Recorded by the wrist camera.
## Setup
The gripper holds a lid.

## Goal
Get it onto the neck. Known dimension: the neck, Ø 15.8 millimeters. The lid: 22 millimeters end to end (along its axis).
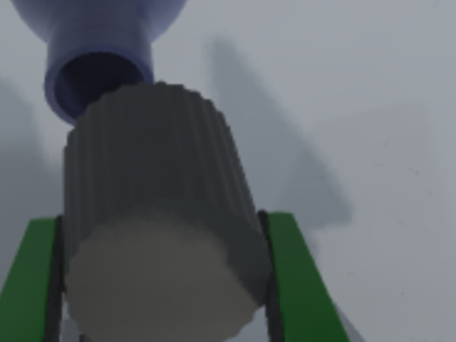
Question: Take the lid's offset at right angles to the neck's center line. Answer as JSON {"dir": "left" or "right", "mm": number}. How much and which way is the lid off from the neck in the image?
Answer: {"dir": "right", "mm": 6.4}

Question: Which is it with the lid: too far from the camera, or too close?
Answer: Too far from the camera, 0.7 mm.

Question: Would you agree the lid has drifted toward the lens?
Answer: No

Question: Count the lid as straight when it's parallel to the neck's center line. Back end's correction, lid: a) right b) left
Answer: b

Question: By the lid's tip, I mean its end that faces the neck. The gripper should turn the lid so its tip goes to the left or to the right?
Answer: So the tip goes to the right.

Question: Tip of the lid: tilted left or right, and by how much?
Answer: Left by 2.8°

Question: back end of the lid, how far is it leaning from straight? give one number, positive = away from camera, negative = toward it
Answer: -5.6°

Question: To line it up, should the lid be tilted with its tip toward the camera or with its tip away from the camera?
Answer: Tilt it 5.6° with its tip toward the camera.

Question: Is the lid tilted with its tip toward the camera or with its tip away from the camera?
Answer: It's tilted 5.6° with its tip away from the camera.
